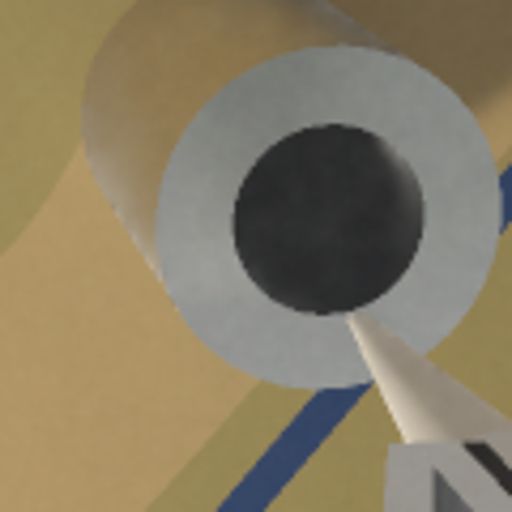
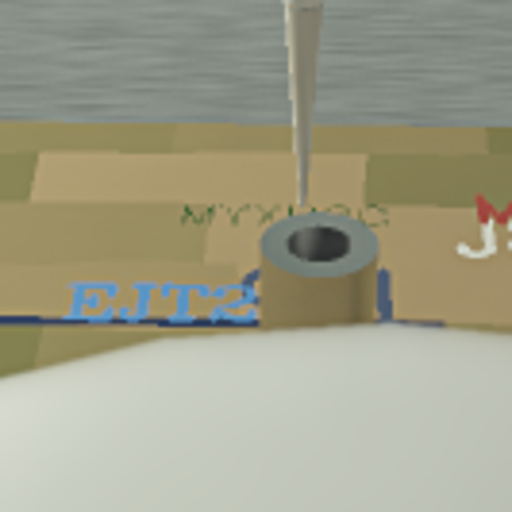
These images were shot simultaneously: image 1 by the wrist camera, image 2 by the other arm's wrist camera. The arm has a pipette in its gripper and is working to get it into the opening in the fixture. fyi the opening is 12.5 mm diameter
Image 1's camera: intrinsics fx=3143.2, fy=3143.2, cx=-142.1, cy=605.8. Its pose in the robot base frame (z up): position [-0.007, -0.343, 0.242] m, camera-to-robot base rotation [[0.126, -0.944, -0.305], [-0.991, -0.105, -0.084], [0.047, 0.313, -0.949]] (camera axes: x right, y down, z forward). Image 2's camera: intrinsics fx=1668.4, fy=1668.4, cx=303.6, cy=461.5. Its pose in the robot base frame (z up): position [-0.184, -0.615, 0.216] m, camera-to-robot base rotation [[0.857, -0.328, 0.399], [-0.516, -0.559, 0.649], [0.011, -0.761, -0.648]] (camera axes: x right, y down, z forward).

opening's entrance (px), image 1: (328, 220)
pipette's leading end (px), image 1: (358, 320)
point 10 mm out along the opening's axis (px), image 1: (359, 252)
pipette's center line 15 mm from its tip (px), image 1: (406, 378)
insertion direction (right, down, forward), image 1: [-0.05, -0.31, 0.95]
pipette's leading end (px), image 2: (302, 205)
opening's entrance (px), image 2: (319, 243)
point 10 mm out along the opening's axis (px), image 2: (320, 198)
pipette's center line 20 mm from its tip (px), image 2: (303, 107)
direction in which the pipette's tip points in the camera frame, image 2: [0.00, 0.77, 0.64]
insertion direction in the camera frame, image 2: [-0.01, 0.76, 0.65]
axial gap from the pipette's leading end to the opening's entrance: 10.1 mm
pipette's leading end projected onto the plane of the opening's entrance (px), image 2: (302, 251)
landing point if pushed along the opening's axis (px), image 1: (327, 285)
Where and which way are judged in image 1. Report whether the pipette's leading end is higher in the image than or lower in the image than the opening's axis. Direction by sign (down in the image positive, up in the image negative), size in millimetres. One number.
4.3
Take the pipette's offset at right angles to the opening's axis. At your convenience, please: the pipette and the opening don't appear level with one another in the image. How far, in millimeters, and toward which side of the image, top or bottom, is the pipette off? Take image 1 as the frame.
Toward the bottom, 4.3 mm
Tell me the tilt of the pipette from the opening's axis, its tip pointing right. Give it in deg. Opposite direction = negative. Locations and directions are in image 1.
0.9
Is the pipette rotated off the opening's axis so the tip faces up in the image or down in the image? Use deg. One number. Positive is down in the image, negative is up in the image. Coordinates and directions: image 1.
0.2
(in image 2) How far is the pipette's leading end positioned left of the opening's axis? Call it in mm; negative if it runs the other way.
3.2
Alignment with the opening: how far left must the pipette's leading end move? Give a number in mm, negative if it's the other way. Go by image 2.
-3.2
